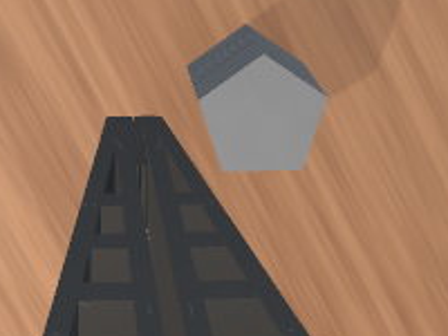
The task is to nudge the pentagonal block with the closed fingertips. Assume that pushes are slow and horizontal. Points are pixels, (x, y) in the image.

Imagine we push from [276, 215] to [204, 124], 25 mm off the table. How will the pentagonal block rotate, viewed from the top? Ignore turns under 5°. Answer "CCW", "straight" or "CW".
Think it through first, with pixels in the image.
In the image, it goes mostly up.
The center of mass is at [253, 100]. Projected to the push's height, it's at [258, 110].
The push's line passes left of the center of mass.
Pushing up, left of the center of mass, turns it clockwise.
Answer: CW
